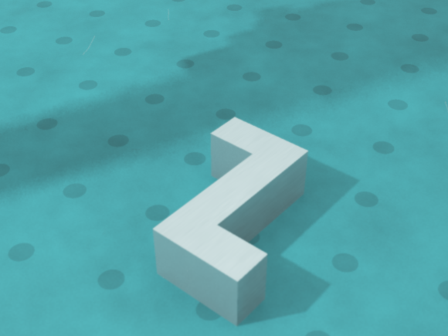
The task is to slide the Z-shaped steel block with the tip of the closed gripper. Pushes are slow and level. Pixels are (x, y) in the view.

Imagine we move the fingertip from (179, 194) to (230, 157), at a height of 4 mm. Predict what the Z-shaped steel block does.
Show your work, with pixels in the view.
In the view, it goes mostly right.
The center of mass is at (235, 209). Projected to the push's height, it's at (235, 224).
The push's line passes above the center of mass.
Pushing right, above the center of mass, turns it clockwise.
Answer: It slides, and turns clockwise by about 20° (seen from above).
